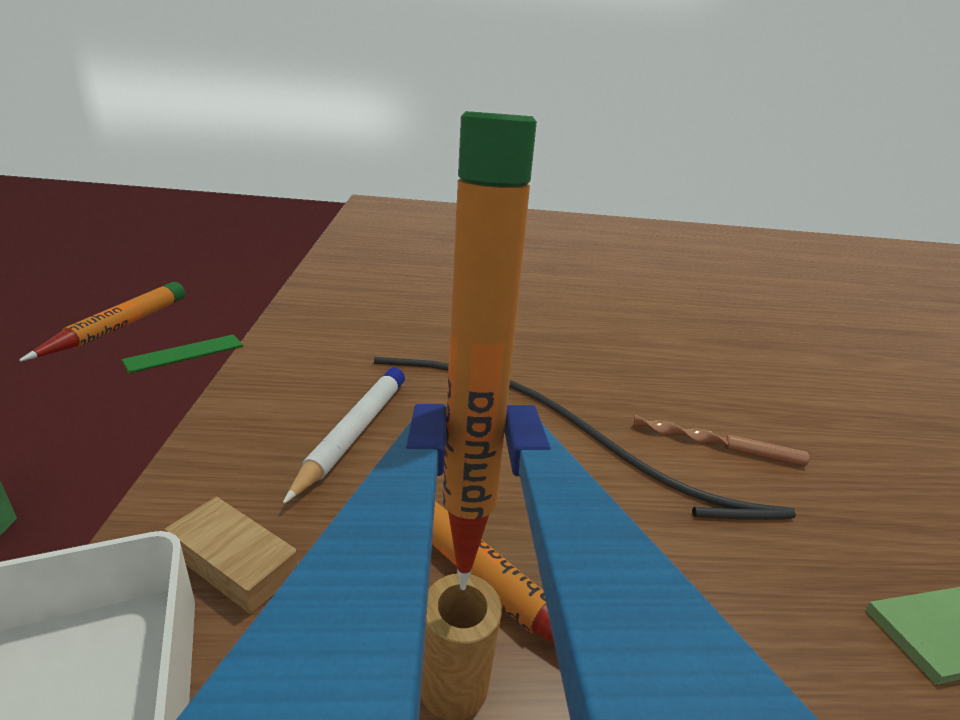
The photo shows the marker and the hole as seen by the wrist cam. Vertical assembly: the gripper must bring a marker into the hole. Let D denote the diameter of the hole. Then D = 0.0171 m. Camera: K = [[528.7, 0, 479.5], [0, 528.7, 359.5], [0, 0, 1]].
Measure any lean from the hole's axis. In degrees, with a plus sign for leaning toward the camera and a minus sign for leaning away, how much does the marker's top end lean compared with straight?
-3°

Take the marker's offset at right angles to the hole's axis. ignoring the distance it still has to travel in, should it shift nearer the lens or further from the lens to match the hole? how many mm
further from the lens, 0.9 mm

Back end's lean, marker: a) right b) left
b
